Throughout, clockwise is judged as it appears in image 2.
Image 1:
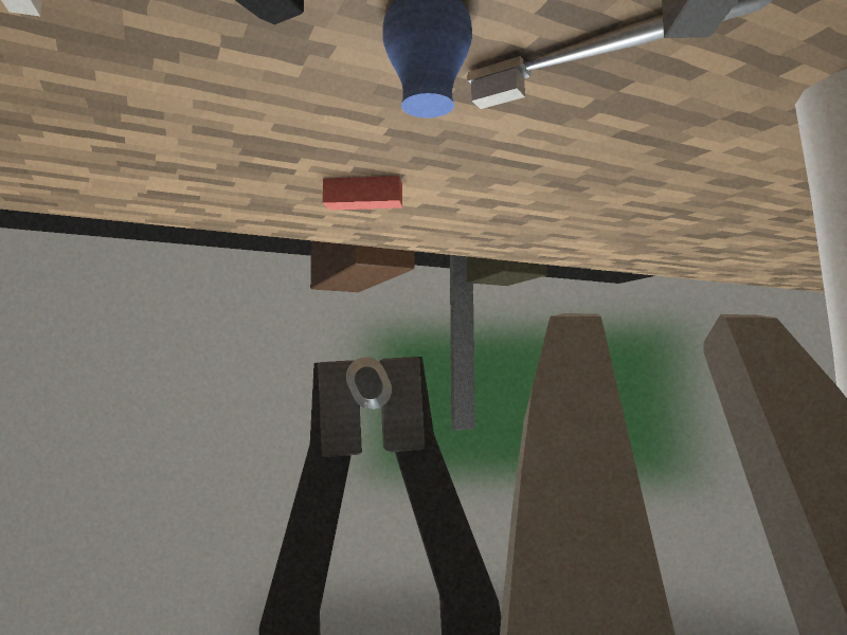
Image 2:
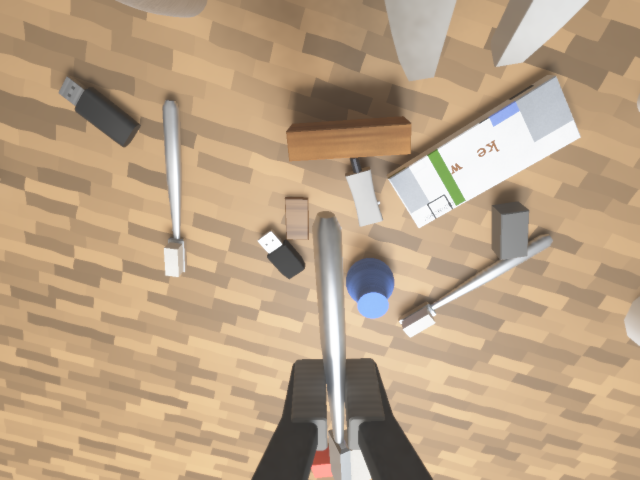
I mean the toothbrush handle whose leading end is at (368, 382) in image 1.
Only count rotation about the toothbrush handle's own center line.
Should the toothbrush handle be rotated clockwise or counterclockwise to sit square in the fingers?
Clockwise
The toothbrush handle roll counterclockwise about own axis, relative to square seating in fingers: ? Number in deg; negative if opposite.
22
